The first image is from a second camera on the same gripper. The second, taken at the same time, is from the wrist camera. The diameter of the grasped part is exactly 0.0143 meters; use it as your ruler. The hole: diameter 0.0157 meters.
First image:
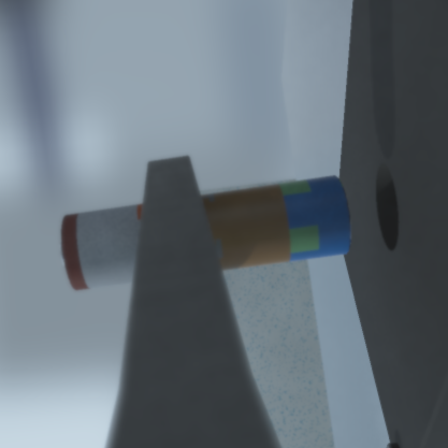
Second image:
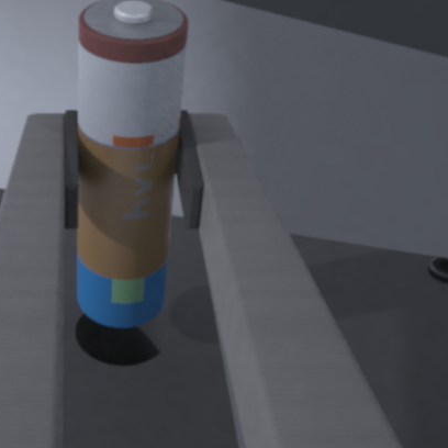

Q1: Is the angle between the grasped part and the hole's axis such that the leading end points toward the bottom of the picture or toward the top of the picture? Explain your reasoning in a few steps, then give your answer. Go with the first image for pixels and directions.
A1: Leading end at [341, 214]
50 mm back along its center line: [69, 252]
If it were straight, that would be at [71, 244]
The difference has a component of 8.0 px toward the bottom of the picture
At about 5.31 px/mm, that's 8.0 / 5.31 = 1.5 mm
Its back end leans asin(1.5 / 50) = 2° that way, so its leading end points toward the top of the picture
=> up

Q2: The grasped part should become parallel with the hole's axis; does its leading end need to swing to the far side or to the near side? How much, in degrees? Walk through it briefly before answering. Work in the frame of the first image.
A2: If it were straight, the grasped part would be seen about 81° from end-on
It's seen about 78° from end-on
Its back end leans 81 - 78 = 3° to the near side, so its leading end points to the far side
=> near side, 3 degrees

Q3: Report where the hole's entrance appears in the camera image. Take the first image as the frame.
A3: [386, 207]

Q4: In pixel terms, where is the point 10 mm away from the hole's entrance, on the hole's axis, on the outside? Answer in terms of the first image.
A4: [328, 213]

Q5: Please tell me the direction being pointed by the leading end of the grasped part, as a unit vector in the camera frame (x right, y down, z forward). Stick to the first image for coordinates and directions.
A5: [0.99, -0.14, -0.10]

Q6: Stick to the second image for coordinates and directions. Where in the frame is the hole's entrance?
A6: [121, 332]

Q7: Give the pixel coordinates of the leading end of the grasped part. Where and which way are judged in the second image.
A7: [120, 297]

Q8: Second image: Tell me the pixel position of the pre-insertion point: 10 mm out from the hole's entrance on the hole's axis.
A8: [123, 286]

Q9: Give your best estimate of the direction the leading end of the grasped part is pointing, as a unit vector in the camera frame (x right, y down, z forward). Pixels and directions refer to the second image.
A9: [0.00, 0.83, 0.56]

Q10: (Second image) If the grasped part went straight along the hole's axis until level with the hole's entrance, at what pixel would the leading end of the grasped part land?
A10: [119, 333]

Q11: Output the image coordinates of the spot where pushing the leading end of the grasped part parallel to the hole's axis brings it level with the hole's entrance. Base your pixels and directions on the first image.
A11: [386, 209]

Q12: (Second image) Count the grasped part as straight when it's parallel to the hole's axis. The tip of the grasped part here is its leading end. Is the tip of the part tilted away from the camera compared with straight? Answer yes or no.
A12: yes
